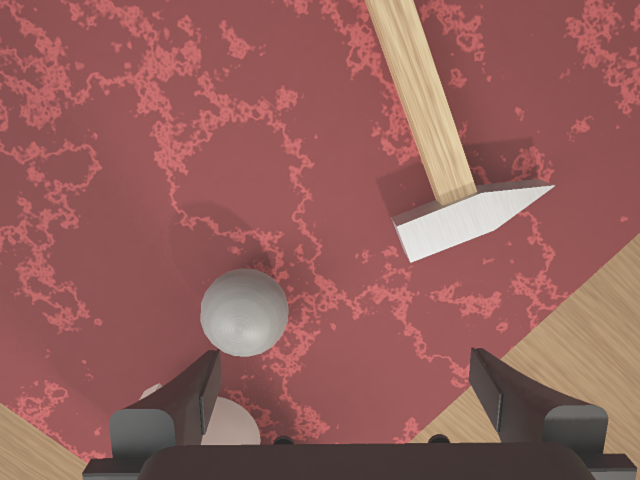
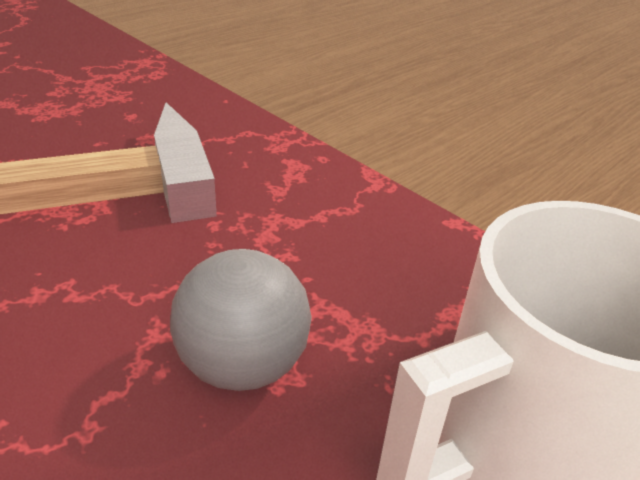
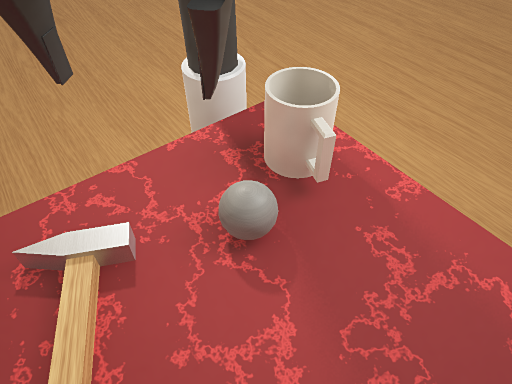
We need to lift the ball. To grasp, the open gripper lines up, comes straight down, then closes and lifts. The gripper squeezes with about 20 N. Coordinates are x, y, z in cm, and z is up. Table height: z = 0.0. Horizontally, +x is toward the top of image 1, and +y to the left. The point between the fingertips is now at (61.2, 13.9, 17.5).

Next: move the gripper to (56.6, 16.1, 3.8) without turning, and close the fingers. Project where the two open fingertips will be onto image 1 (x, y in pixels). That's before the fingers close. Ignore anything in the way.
(226, 322) and (363, 321)

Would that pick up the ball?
No

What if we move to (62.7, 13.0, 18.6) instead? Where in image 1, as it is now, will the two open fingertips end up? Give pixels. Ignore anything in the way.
(243, 339) and (514, 337)

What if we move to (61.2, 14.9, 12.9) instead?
(215, 311) and (414, 310)

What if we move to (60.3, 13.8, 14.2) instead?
(240, 343) and (448, 342)

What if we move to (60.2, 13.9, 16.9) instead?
(225, 385) and (463, 383)
